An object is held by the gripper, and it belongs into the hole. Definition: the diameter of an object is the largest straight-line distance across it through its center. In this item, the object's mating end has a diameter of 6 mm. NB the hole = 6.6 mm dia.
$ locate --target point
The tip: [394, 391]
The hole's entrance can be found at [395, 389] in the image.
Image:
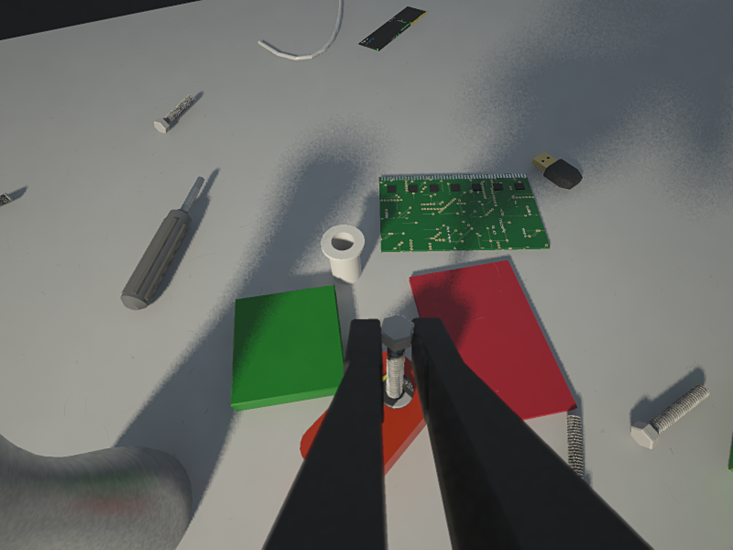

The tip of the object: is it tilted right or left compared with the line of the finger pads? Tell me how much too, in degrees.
0°
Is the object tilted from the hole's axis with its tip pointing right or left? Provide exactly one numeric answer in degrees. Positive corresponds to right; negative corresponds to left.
1
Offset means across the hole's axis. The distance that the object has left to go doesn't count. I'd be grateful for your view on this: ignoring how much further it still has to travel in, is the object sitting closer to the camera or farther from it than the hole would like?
closer
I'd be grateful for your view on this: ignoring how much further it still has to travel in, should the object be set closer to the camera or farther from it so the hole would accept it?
farther
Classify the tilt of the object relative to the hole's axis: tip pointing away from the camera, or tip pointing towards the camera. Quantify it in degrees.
9° towards
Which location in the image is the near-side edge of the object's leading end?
[393, 398]
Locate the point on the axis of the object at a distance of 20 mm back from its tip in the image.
[395, 363]
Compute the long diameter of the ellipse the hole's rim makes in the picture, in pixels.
17
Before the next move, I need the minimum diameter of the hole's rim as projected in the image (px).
17
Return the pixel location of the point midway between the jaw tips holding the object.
[396, 343]
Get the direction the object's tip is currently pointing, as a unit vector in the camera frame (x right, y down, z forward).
[0.02, 0.68, 0.73]
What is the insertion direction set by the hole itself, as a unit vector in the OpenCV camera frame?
[0.02, 0.55, 0.83]
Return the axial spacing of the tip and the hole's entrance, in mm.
4.5
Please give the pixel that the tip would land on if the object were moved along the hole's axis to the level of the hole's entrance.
[393, 394]
